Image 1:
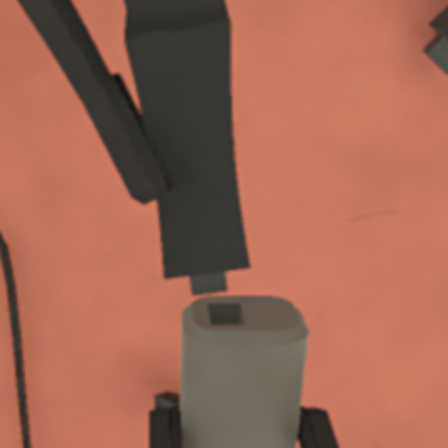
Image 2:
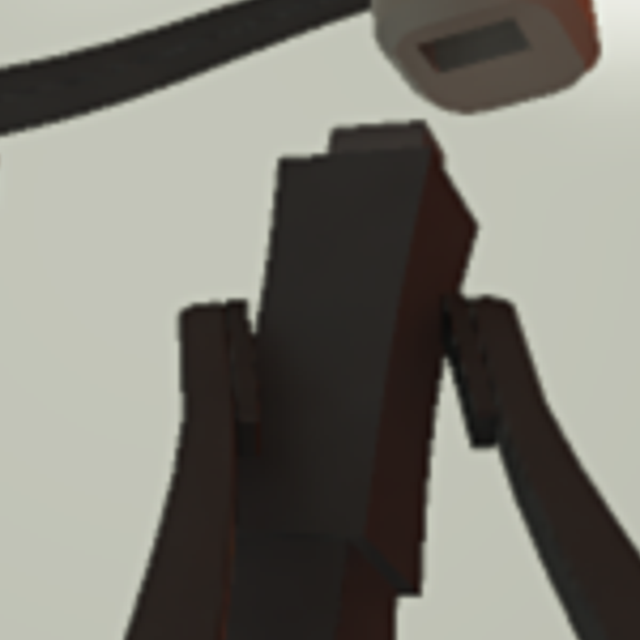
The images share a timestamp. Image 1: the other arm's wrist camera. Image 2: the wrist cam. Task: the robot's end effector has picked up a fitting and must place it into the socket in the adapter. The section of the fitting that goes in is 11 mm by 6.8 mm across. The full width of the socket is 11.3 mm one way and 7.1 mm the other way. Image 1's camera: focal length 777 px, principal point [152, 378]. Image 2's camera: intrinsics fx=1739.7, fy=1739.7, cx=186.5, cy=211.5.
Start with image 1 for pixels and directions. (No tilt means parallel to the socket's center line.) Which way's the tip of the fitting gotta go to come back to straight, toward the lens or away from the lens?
Toward
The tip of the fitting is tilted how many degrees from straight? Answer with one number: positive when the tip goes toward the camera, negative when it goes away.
-12°
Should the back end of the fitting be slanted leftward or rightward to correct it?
It should be slanted rightward.
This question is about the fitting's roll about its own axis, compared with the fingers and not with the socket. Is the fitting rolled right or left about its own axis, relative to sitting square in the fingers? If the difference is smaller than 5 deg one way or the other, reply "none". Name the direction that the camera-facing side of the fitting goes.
right
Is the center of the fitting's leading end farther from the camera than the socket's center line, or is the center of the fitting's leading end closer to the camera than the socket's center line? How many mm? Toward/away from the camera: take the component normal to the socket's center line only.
closer, 9.6 mm
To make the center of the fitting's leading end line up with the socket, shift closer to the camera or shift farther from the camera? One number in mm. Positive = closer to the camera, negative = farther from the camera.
-9.6
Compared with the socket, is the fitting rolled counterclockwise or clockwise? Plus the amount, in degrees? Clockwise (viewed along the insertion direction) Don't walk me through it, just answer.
clockwise, 1 deg
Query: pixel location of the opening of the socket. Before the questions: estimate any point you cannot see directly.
[225, 313]
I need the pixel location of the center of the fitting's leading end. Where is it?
[208, 278]
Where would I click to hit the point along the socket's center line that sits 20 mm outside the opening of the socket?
[230, 221]
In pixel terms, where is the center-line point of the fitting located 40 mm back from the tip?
[182, 69]
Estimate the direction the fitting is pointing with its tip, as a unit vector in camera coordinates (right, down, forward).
[0.15, 0.76, 0.64]
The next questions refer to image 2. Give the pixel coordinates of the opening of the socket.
[474, 46]
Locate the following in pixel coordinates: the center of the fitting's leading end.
[389, 139]
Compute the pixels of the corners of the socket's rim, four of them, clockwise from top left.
[415, 45], [513, 17], [532, 48], [437, 74]
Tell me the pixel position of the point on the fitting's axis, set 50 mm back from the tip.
[306, 579]
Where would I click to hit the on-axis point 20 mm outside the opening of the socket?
[492, 206]
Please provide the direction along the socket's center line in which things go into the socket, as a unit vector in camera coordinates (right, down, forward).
[-0.03, -0.89, 0.45]
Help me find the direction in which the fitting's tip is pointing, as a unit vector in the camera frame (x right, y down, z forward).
[0.21, -0.85, 0.48]
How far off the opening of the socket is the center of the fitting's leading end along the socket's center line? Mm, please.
11.5 mm
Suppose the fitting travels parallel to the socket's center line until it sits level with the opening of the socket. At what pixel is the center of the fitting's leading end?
[381, 49]
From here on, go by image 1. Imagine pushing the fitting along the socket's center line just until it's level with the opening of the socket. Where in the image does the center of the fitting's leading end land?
[206, 332]
